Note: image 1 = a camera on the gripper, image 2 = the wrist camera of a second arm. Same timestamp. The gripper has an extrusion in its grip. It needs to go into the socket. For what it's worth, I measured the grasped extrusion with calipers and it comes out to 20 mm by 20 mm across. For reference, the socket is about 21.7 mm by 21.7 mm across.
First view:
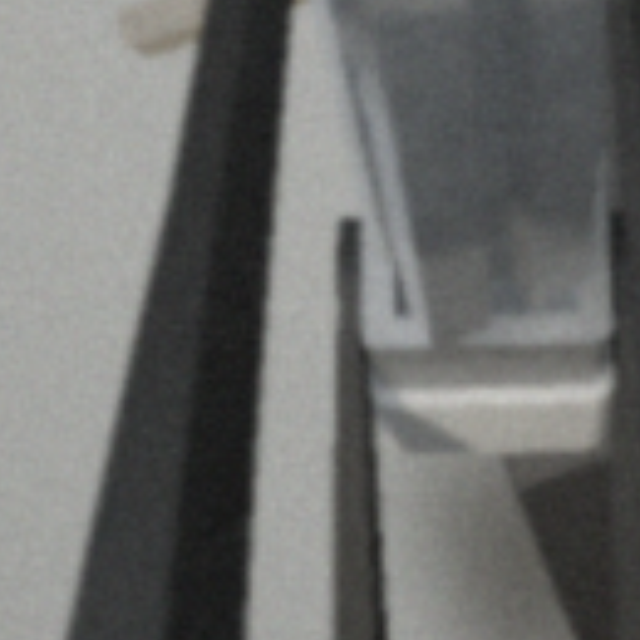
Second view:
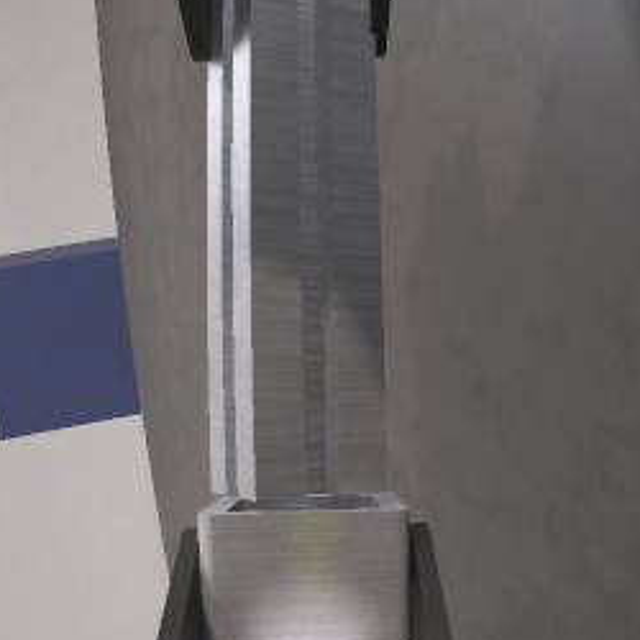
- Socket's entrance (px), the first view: (484, 229)
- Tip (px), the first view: (473, 246)
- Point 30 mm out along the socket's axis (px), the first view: (478, 131)
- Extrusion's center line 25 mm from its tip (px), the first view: (466, 167)
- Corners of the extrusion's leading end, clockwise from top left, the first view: (361, 210), (511, 143), (588, 282), (434, 354)
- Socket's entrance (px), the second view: (305, 502)
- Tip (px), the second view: (295, 492)
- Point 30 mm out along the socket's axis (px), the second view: (301, 305)
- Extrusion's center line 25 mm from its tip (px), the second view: (291, 324)
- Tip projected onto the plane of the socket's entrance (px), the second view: (296, 504)
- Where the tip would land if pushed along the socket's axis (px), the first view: (474, 251)

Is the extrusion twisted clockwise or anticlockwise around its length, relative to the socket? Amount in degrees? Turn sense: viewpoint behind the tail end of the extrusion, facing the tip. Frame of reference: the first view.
25 degrees anticlockwise

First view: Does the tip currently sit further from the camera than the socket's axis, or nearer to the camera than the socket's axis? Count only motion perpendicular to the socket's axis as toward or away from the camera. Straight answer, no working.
Nearer

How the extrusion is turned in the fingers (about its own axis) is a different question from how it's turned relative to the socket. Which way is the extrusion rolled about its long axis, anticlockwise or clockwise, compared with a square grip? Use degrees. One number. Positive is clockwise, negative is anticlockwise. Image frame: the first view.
-25

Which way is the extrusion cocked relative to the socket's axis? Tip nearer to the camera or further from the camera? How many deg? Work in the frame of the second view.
0 degrees
